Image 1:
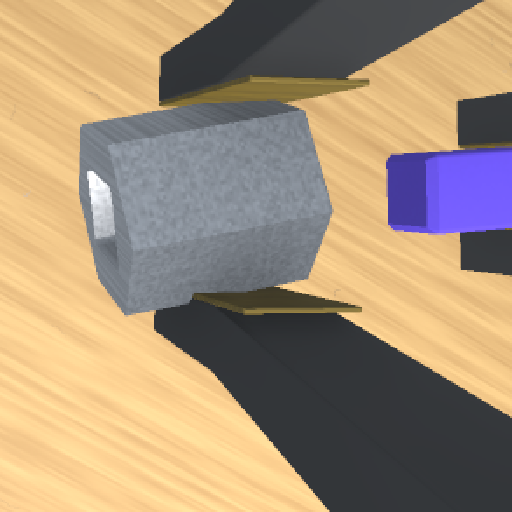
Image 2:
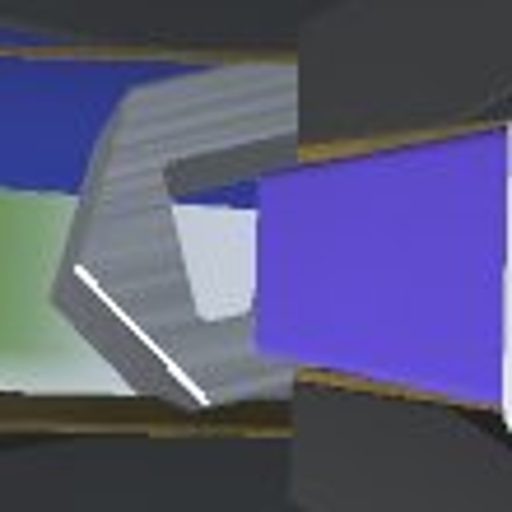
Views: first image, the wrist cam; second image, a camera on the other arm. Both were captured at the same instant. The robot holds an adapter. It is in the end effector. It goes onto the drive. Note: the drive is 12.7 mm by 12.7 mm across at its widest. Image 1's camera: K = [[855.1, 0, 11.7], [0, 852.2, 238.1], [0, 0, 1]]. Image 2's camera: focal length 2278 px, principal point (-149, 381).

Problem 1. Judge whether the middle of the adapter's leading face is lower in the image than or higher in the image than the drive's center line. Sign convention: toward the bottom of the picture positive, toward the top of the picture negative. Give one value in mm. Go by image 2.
-3.1

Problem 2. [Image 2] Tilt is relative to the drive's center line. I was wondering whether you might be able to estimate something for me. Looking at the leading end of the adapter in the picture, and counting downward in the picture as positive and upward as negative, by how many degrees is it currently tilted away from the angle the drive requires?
-6°

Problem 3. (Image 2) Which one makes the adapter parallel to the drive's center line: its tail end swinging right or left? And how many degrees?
1° left

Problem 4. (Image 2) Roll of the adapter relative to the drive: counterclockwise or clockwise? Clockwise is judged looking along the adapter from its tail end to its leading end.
clockwise
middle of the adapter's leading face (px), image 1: (283, 184)
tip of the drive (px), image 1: (406, 193)
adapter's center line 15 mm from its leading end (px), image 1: (190, 201)
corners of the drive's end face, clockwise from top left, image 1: (385, 161), (426, 159), (428, 228), (387, 224)
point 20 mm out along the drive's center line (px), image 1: (289, 202)
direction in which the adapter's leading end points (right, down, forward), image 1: [0.98, -0.18, 0.12]
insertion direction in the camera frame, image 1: [0.99, -0.08, 0.15]
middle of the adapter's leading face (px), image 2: (260, 224)
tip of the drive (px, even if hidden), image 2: (343, 263)
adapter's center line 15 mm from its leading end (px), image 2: (231, 245)
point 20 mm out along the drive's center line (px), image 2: (285, 263)
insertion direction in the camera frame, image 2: [0.01, 0.05, -1.00]
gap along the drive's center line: 21.7 mm
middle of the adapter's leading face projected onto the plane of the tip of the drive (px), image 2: (320, 219)
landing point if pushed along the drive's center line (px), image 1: (412, 174)
